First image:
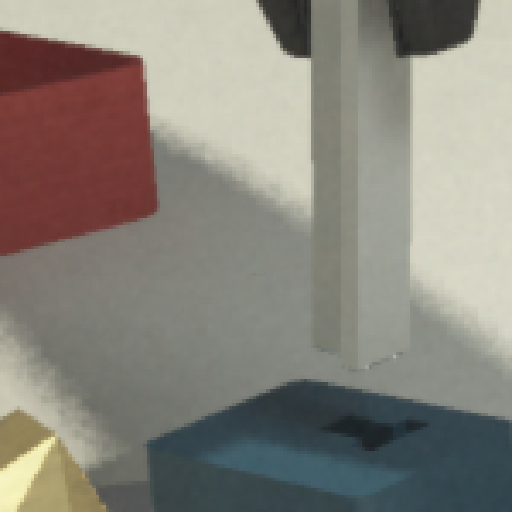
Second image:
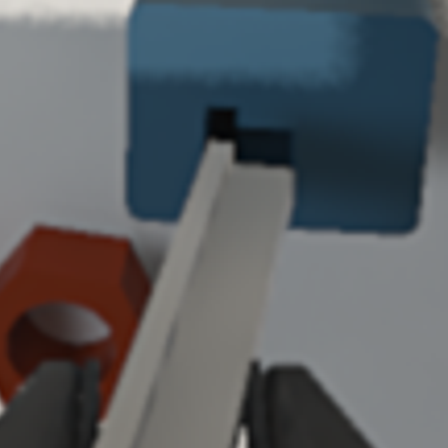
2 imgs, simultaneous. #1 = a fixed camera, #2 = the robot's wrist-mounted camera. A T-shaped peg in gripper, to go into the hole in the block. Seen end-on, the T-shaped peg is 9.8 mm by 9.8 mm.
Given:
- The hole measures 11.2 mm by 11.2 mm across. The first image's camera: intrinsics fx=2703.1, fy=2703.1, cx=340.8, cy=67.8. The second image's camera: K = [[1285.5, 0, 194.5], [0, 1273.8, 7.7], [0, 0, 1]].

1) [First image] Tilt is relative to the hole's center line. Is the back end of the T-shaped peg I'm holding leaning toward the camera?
Yes.

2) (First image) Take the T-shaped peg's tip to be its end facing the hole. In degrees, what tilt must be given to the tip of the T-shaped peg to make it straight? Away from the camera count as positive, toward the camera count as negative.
-4.1°

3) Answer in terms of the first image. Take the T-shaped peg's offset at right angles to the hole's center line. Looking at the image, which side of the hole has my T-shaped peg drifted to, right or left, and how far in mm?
Left, 0.9 mm

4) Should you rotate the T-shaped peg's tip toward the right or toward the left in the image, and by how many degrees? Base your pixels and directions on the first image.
Toward the right, 4.6°

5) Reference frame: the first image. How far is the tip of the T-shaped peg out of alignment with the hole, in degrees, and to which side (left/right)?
4.6 degrees, left
